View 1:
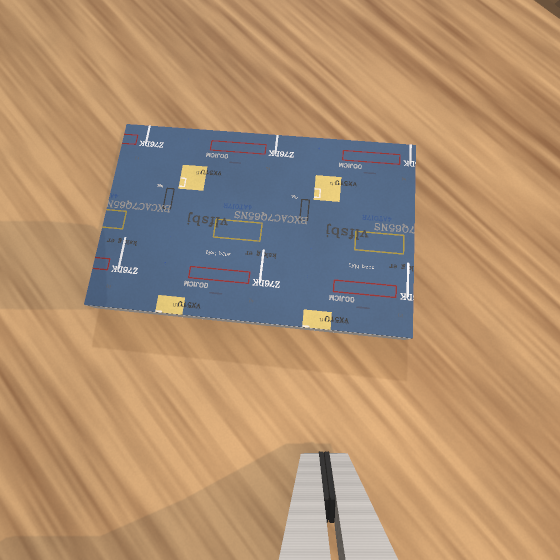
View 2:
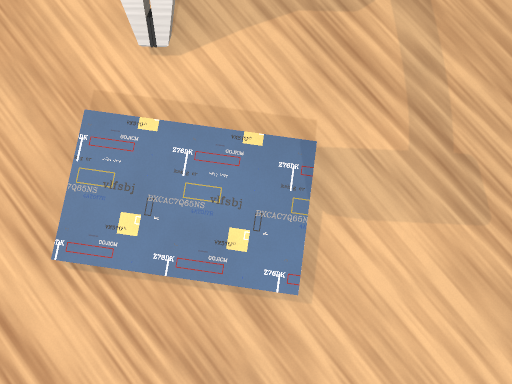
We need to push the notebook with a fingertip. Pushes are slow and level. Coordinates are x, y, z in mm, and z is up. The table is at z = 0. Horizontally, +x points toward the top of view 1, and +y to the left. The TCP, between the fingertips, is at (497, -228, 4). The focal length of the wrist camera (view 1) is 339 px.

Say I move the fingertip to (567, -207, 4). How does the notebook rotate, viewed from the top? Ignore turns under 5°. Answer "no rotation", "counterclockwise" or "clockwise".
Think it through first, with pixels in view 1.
The push goes from (323, 462) to (270, 282).
In view 1, it goes mostly up.
The center of mass is at (258, 226).
The push's line passes through the center of mass.
Pushing up, through the center of mass, slides it with almost no turn.
Answer: no rotation
